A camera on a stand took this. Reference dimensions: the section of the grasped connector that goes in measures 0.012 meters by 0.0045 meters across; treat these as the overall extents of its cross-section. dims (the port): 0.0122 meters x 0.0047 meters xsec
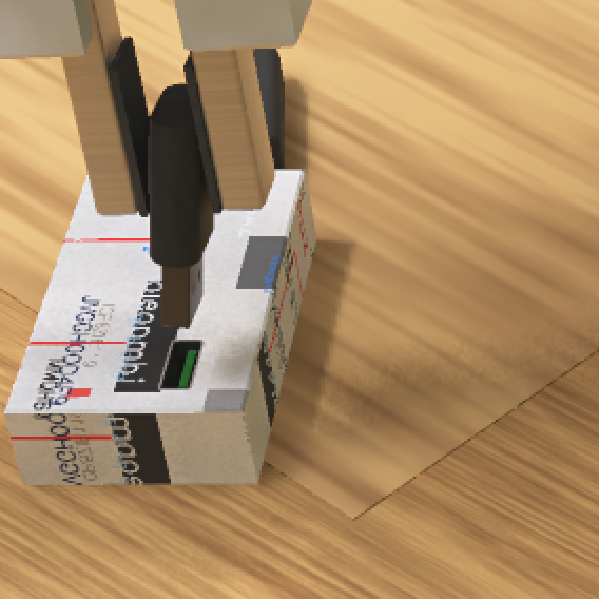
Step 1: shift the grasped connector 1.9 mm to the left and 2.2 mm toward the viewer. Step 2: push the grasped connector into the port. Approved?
No. That move goes the wrong way. Tilt the grasped connector's rear end 10 degrees to the left and 10 degrees toward the viewer, pivoting on its leading end. Move the grasped connector 1.9 mm to the left and 2.2 mm away from the viewer. Then push it straight in.
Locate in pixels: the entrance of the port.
[181, 364]
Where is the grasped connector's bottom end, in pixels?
[182, 311]
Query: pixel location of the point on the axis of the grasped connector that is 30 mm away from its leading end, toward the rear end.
[181, 142]
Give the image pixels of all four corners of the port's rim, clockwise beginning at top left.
[173, 341], [202, 341], [189, 388], [160, 388]
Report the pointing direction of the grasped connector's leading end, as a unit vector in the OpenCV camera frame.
[-0.12, 0.87, 0.47]
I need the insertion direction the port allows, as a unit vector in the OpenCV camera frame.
[0.00, 0.76, 0.65]
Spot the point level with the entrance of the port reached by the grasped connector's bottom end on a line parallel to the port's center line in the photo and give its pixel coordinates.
[194, 370]
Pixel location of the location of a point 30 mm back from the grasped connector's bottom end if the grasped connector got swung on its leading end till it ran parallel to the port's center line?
[151, 161]
